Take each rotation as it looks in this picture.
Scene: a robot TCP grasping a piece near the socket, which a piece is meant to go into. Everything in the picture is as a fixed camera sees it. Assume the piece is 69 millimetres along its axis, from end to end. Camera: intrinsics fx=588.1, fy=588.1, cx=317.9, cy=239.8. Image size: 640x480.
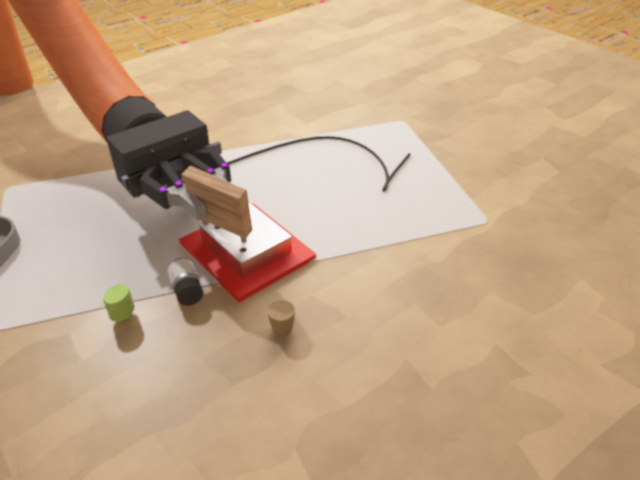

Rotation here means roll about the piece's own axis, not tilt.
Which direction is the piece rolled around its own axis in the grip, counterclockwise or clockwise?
counterclockwise
